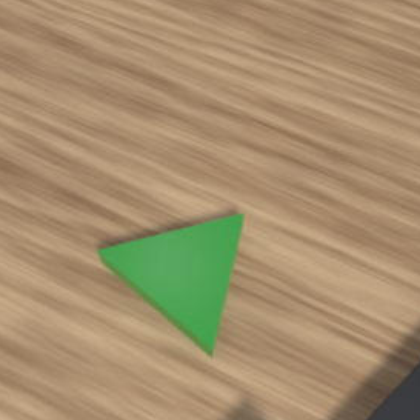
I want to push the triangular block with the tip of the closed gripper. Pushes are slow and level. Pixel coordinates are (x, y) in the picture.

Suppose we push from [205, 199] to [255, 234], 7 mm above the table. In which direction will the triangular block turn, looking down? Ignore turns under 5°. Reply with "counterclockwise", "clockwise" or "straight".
clockwise
